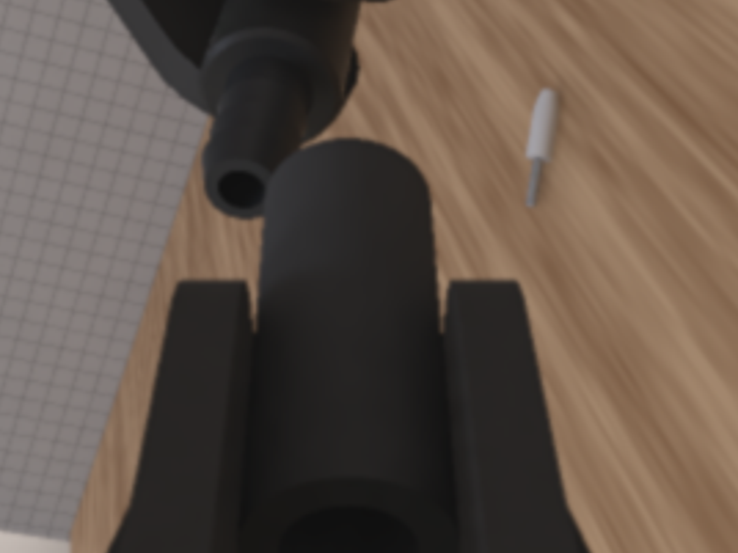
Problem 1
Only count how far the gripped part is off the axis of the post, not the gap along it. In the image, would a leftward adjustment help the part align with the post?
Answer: Yes

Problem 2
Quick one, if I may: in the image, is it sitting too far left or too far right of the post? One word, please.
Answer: right

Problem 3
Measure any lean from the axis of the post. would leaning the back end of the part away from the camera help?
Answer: yes

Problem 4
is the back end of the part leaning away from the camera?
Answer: no

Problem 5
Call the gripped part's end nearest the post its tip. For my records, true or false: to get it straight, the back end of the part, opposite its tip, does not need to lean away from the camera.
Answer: False

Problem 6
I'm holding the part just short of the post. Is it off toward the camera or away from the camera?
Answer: It's off toward the camera.

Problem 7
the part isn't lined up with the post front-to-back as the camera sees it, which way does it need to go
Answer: back, away from the camera

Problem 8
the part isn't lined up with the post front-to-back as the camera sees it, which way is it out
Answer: forward, toward the camera

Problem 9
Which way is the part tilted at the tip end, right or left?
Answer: Left

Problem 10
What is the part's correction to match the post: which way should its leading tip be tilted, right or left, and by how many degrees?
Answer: Right, 6 degrees
